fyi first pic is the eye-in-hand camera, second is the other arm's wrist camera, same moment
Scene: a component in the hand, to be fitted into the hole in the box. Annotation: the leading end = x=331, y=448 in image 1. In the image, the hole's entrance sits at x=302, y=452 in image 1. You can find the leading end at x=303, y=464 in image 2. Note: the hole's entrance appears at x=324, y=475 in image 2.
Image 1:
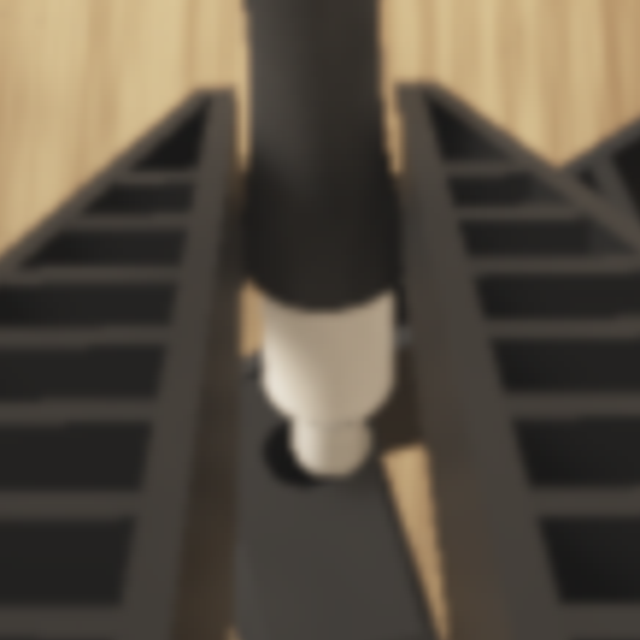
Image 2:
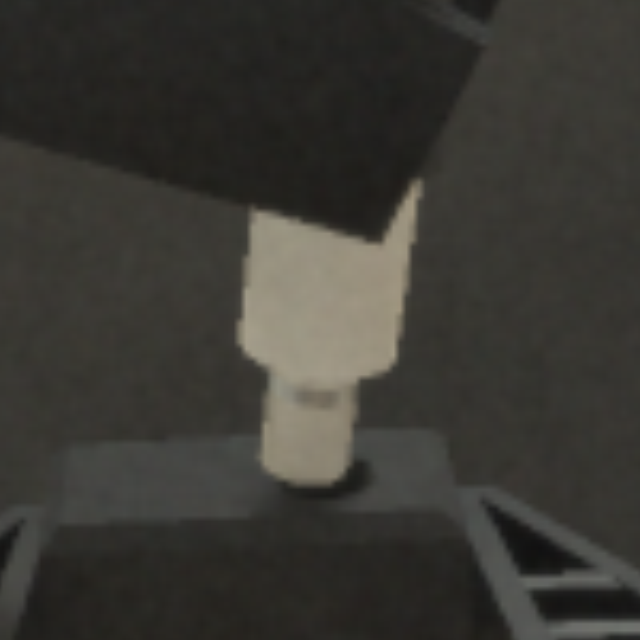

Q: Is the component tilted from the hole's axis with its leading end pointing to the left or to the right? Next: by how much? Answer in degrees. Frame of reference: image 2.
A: 8 degrees left

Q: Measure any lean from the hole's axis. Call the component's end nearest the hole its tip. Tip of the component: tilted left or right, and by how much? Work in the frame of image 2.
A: Left by 8°

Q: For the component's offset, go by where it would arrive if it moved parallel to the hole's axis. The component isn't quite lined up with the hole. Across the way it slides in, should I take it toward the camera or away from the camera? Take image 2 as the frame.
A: away

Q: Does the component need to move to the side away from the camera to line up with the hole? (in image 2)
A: Yes
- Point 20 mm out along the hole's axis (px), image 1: x=295, y=314
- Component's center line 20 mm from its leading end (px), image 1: x=324, y=280
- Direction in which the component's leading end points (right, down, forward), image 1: [0.10, 0.84, 0.54]
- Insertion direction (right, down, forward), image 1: [0.10, 0.75, 0.66]
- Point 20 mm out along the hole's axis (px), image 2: x=314, y=206
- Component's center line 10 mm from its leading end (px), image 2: x=319, y=332
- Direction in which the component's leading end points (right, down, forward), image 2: [-0.05, 0.91, 0.41]
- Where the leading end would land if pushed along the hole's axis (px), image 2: x=304, y=491
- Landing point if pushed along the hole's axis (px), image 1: x=332, y=462
